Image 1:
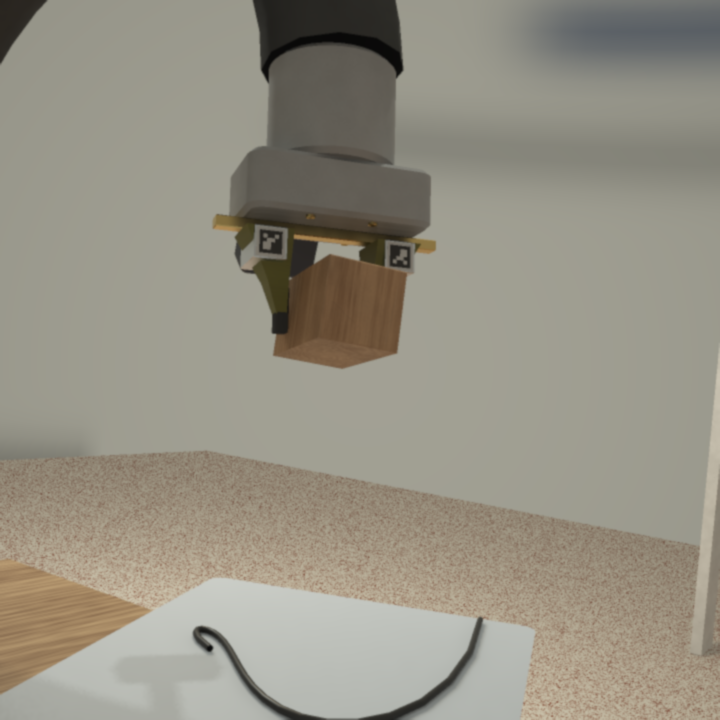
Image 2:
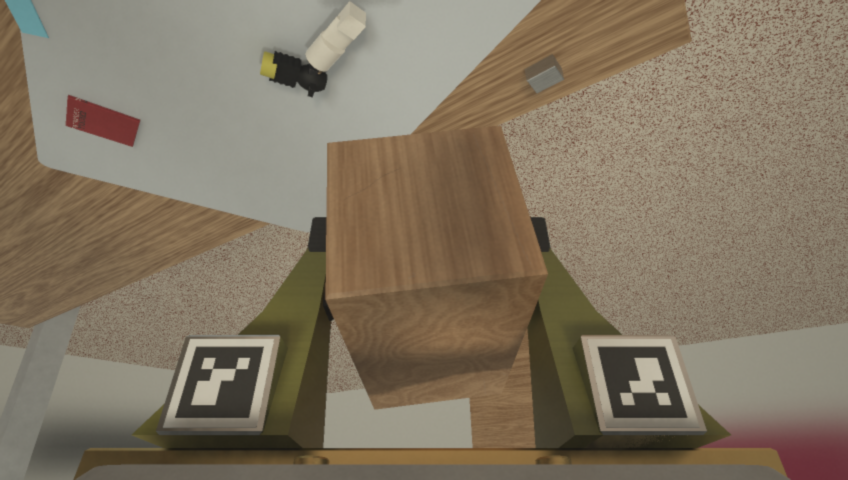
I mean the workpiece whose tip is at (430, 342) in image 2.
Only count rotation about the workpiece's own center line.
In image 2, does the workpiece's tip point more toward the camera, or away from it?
away
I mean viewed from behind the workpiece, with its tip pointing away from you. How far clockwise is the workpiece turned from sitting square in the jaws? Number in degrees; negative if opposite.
-7
